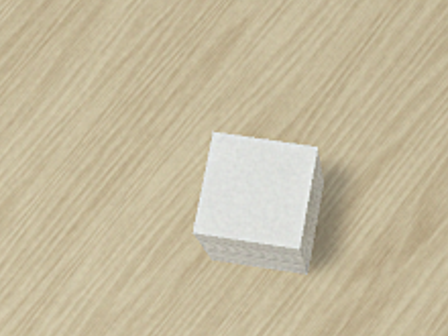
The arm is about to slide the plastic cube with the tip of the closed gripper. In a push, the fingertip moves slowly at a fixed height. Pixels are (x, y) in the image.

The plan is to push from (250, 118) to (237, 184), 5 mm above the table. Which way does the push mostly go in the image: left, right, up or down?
down

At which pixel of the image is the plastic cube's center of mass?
(262, 206)

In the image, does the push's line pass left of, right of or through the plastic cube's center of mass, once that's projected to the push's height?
Left of it

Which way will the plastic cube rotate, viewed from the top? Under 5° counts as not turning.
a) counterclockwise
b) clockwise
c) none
a
